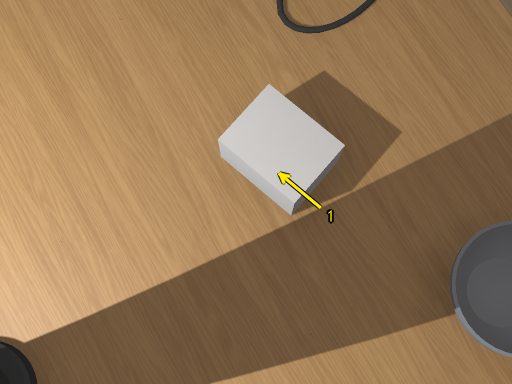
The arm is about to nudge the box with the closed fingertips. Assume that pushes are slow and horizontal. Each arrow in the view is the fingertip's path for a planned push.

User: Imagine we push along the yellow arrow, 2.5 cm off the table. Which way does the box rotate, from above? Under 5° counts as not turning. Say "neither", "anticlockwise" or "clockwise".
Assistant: clockwise
